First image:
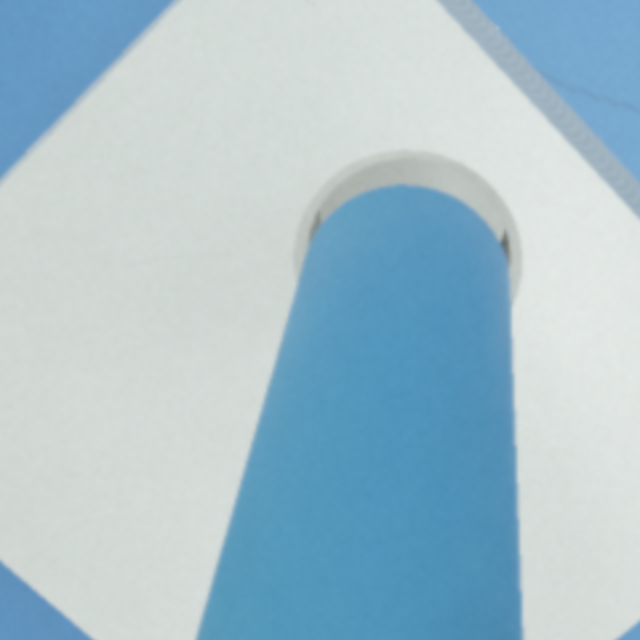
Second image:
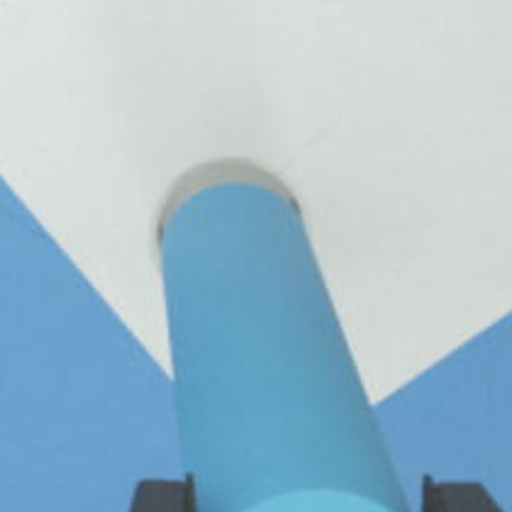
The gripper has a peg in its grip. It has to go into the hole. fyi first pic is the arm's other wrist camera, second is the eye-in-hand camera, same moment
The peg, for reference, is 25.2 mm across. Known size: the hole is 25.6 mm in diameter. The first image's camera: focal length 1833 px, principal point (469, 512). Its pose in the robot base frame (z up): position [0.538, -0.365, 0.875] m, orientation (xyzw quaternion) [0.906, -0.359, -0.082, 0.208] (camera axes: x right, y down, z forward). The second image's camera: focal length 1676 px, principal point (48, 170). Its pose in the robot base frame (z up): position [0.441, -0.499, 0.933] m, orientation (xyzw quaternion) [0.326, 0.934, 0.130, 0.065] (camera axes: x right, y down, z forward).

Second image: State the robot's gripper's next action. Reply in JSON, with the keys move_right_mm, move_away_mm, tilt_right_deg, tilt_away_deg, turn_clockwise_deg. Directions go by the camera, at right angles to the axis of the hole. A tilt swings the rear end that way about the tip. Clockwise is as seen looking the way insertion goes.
{"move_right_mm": 0.0, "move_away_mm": 0.0, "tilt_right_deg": 0, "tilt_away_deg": 0, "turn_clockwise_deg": 0}
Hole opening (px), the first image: (408, 262)
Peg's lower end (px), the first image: (405, 286)
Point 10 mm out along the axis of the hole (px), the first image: (405, 288)
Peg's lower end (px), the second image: (234, 253)
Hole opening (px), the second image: (230, 235)
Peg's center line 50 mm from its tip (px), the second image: (262, 372)
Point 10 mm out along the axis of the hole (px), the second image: (234, 254)
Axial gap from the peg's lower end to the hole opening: 9 mm
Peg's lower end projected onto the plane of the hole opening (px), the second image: (230, 235)
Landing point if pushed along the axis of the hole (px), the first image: (408, 262)
